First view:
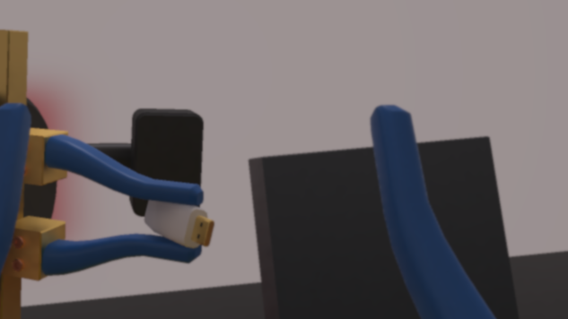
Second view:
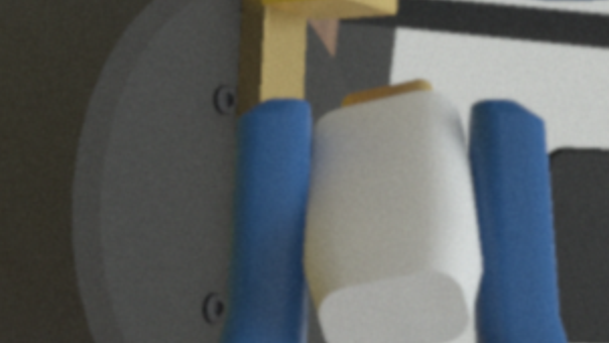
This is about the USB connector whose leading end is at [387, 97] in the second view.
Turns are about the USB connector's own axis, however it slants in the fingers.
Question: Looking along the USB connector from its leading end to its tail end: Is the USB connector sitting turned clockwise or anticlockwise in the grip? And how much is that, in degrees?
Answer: Clockwise, 14.7 deg

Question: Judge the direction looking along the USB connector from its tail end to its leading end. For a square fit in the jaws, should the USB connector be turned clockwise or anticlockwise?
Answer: Clockwise

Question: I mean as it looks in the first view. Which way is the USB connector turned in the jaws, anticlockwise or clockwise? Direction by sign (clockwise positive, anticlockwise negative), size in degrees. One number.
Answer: 14.7

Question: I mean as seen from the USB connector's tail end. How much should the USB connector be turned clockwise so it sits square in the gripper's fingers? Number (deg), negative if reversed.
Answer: 14.7
